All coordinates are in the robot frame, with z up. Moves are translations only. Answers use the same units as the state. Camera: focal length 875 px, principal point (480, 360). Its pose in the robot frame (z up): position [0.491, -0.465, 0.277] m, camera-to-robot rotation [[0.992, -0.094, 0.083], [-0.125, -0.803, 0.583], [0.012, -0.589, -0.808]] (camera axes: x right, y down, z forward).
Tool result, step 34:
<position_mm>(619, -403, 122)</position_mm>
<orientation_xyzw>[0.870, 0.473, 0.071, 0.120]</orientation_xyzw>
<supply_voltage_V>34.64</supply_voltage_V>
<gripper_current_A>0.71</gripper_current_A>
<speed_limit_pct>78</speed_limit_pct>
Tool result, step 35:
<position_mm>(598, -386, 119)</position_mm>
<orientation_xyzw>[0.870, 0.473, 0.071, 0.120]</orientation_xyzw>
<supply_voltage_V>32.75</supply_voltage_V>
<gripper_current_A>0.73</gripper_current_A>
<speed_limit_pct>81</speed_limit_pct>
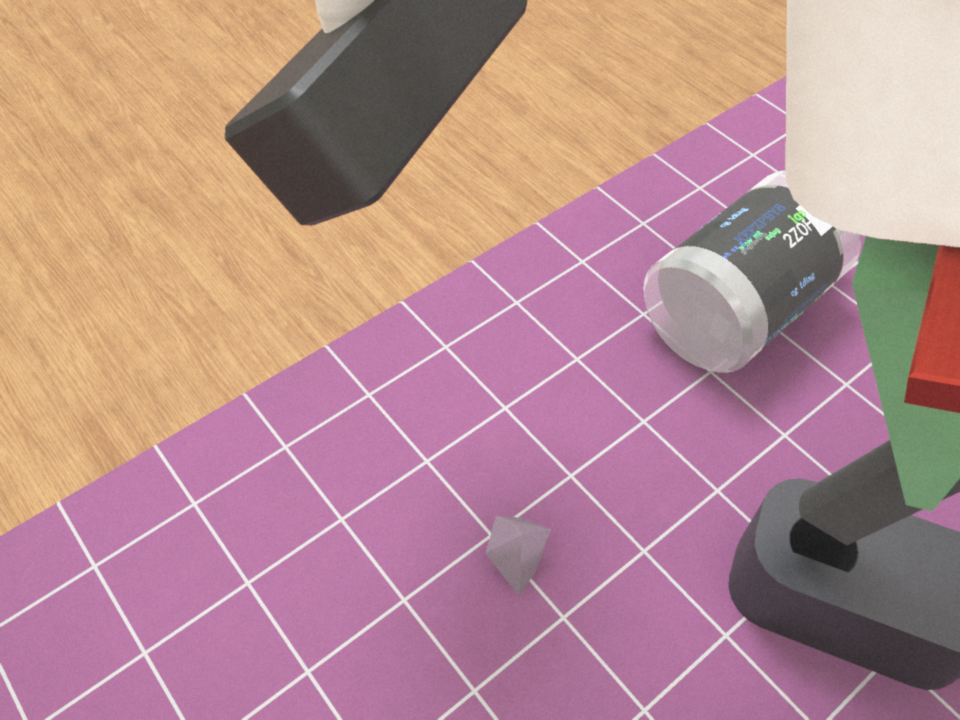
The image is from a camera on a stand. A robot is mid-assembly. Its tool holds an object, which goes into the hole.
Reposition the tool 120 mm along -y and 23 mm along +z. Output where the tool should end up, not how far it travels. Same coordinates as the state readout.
(598, -506, 142)

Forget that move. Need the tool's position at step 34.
(619, -403, 122)

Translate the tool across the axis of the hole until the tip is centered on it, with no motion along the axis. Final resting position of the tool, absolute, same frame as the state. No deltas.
(601, -388, 119)
